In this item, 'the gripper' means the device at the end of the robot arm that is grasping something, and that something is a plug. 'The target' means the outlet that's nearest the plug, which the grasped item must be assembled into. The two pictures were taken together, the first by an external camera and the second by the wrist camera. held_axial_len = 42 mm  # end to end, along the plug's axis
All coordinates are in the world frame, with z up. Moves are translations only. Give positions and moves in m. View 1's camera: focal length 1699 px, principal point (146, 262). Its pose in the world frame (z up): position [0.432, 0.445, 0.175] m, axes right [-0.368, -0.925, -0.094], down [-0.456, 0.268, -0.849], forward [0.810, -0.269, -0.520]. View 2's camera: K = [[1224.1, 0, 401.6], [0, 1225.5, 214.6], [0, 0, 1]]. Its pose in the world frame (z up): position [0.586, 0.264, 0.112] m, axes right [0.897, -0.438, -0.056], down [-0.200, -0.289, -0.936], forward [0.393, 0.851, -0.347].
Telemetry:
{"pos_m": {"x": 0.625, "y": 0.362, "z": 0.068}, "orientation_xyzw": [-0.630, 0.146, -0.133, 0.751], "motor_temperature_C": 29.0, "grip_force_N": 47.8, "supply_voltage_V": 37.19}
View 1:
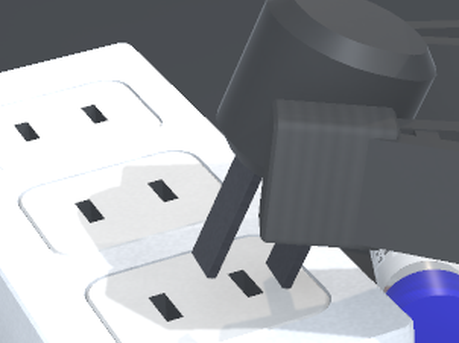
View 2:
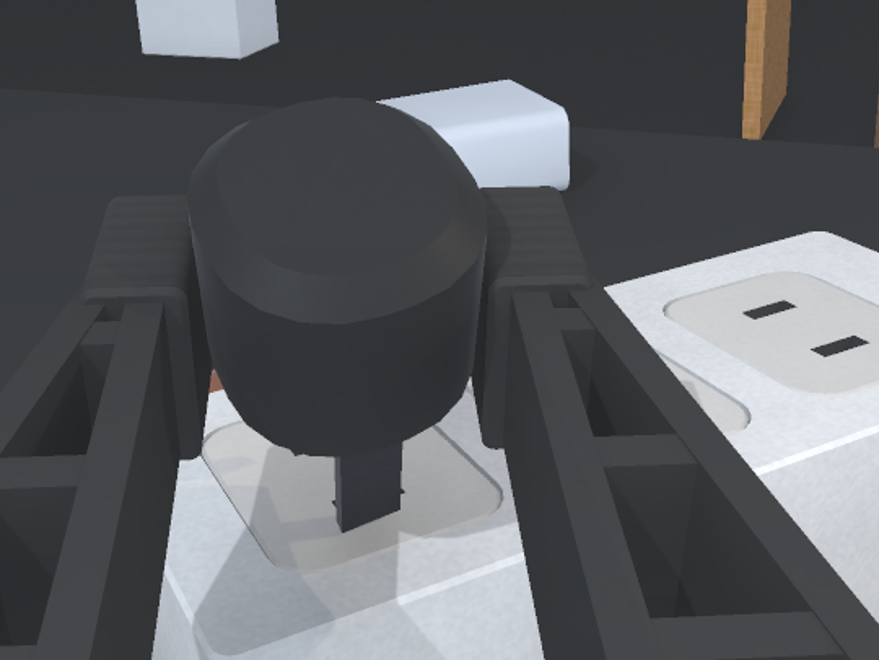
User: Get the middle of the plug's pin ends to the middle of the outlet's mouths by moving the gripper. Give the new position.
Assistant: {"x": 0.627, "y": 0.367, "z": 0.065}
